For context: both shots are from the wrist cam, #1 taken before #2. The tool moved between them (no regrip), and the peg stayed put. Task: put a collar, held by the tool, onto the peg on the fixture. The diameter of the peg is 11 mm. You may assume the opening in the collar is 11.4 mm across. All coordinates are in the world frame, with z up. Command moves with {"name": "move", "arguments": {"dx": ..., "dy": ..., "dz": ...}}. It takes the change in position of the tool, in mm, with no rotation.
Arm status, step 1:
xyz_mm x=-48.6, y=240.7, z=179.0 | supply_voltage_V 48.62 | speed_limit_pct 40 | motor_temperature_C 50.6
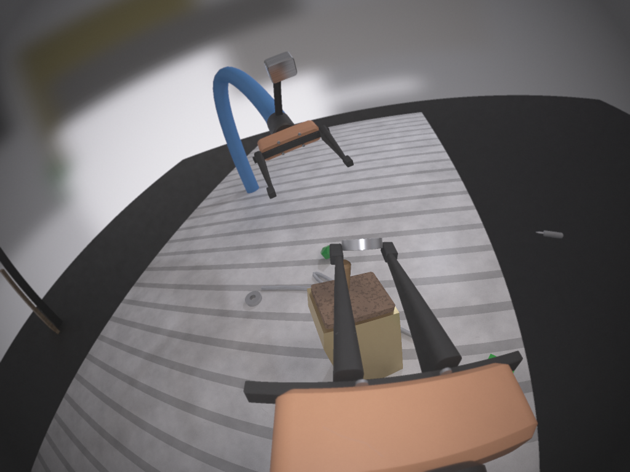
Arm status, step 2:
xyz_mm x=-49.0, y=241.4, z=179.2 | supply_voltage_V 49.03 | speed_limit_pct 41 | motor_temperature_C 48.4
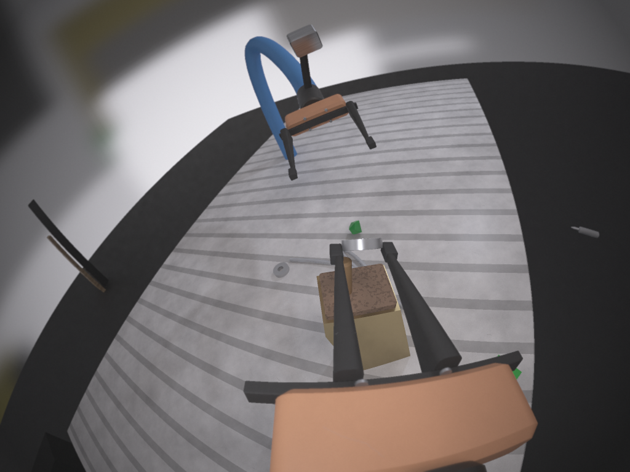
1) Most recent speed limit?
41%

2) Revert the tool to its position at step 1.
{"name": "move", "arguments": {"dx": 0.4, "dy": -0.7, "dz": -0.2}}
